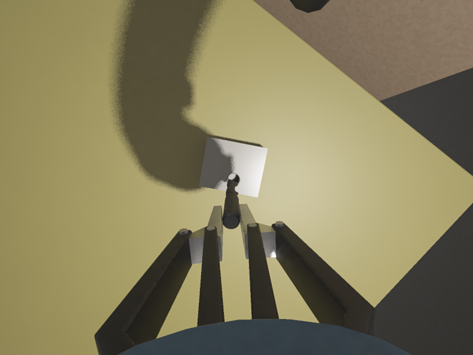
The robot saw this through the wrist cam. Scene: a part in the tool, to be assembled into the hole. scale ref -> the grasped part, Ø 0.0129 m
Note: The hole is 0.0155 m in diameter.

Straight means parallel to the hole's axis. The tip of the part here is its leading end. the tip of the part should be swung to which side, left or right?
right

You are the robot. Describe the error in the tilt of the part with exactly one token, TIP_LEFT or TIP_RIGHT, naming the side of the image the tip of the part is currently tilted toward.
TIP_LEFT

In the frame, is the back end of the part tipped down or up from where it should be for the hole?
down
